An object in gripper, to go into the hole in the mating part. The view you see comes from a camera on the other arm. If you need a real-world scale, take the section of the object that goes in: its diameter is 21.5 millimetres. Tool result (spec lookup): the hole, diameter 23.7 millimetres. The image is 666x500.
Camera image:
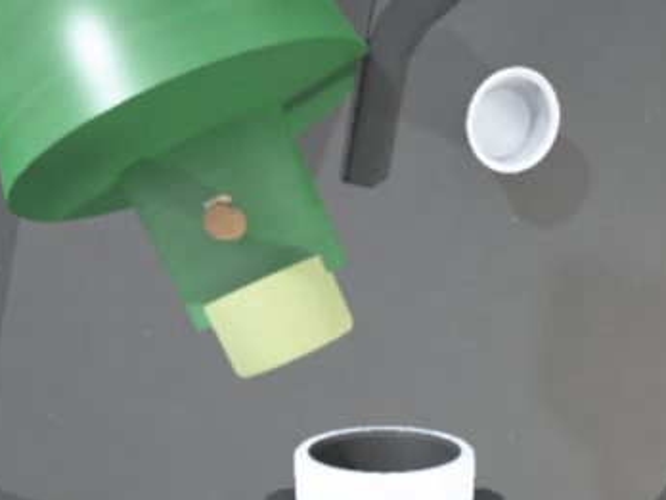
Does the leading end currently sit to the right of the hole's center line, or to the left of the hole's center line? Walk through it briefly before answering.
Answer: Leading end at (297, 351), hole at (384, 448)
Gap along the axis ≈ 15.1 mm
Pushed straight in, it lands at (300, 436)
Its miss has a component of 83.5 px left
Scale that way ≈ 5.83 px/mm
Offset = 83.5 / 5.83 = 14.3 mm
=> Left
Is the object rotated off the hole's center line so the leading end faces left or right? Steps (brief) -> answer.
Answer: Leading end at (297, 351)
50 mm back along its center line: (148, 35)
If it were straight, that would be at (282, 6)
The difference has a component of 137.0 px left
At about 6.96 px/mm, that's 137.0 / 6.96 = 19.7 mm
Its tail end leans asin(19.7 / 50) = 23° that way, so its leading end points right
=> Right
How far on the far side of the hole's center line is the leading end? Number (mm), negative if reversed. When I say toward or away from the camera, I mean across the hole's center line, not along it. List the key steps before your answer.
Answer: Leading end at (297, 351), hole at (384, 448)
Gap along the axis ≈ 15.1 mm
Pushed straight in, it lands at (300, 436)
Its miss has a component of 13.5 px to the far side
Scale that way ≈ 1.59 px/mm
Offset = 13.5 / 1.59 = 8.5 mm
=> +8.5
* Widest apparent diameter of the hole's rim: 143 px
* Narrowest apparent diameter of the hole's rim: 41 px
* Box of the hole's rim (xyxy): [313, 430, 456, 471]
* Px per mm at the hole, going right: 6.0
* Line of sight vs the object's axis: 85 deg
